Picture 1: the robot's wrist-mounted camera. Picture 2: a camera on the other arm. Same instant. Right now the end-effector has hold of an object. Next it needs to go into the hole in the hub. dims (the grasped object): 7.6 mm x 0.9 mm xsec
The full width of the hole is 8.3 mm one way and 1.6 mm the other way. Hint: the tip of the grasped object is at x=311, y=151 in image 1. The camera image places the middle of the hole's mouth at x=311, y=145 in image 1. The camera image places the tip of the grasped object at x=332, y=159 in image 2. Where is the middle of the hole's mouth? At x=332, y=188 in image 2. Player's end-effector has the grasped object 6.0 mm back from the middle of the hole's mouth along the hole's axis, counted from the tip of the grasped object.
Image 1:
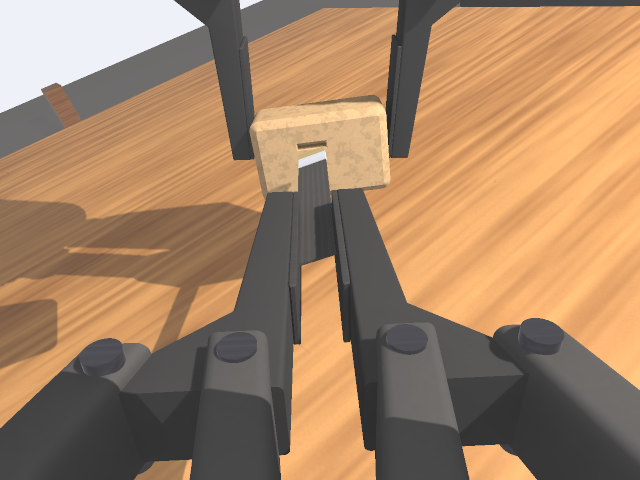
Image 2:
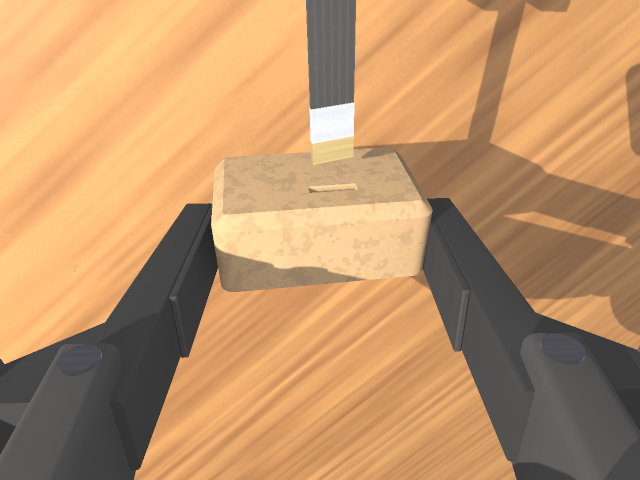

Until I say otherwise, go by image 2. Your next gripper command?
Turn the object 12 degrees clockwise, as seen from its rear end. Then guide it straight in.

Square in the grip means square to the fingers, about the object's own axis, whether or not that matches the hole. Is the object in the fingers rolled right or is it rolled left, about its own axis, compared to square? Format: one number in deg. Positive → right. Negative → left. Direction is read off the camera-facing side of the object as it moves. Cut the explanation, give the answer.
18
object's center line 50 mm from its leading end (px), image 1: x=315, y=240
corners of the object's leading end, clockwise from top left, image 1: x=298, y=154, x=324, y=145, x=325, y=148, x=299, y=157
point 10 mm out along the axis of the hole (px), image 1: x=311, y=157
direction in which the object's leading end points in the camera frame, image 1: [-0.03, -0.49, 0.87]
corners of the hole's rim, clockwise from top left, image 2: x=309, y=187, x=354, y=184, x=355, y=188, x=311, y=191
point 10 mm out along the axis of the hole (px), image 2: x=334, y=138
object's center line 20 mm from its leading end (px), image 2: x=331, y=41
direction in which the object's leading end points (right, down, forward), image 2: [0.02, 0.80, 0.61]
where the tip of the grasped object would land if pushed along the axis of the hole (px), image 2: x=331, y=188
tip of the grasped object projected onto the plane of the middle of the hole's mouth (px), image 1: x=312, y=144
